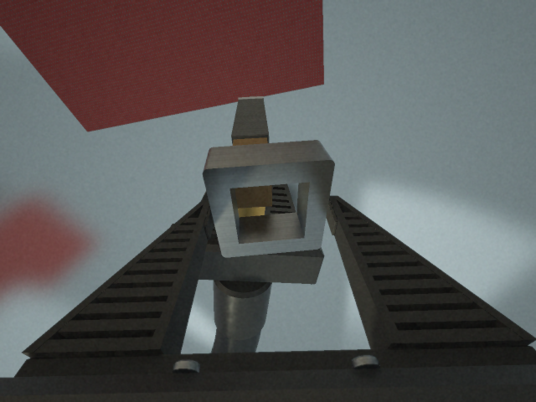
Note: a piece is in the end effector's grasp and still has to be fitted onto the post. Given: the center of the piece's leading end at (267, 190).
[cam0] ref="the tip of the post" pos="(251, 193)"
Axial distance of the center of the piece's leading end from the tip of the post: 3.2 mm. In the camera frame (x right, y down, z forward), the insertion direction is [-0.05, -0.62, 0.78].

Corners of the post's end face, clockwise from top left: (231, 179), (267, 177), (268, 205), (236, 207)
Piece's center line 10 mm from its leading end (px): (268, 203)
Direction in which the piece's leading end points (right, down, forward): [-0.08, -0.62, 0.78]
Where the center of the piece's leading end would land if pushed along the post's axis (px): (266, 187)
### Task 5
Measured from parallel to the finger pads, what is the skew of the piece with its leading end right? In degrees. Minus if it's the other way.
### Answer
-4
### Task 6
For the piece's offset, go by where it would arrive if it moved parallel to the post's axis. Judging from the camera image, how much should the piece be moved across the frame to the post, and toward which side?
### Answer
8 mm toward the left
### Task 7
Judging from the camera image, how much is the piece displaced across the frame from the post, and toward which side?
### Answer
8 mm toward the right
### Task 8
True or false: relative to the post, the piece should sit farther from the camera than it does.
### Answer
True
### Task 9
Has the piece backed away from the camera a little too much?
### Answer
No
